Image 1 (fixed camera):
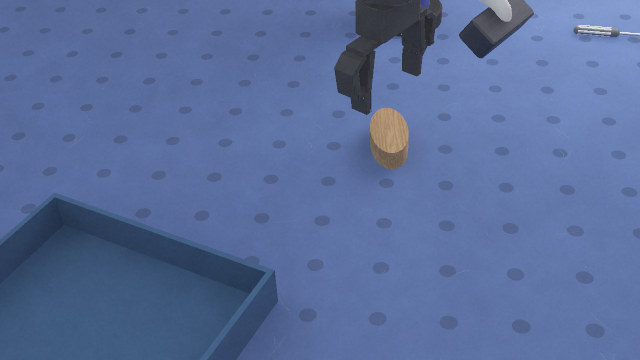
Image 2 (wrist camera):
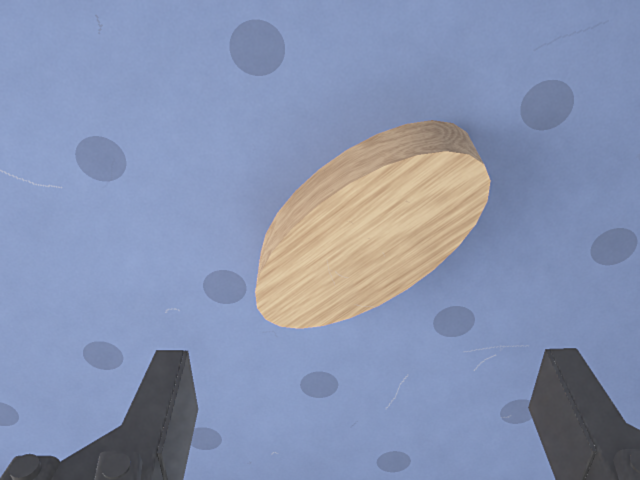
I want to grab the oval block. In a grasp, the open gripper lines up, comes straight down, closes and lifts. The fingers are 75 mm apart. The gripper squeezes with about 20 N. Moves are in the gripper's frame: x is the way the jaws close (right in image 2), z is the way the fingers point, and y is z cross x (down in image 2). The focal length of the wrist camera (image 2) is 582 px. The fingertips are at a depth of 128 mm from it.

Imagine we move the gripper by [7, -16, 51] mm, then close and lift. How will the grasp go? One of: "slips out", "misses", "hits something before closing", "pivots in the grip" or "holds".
holds
